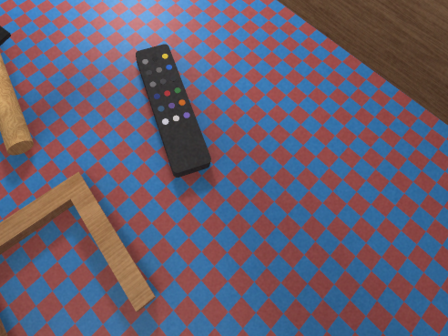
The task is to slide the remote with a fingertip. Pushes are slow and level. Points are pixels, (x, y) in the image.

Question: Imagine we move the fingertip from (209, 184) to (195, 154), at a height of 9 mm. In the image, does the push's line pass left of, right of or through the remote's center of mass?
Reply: Through it

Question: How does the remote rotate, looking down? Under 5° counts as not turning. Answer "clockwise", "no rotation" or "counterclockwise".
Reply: no rotation
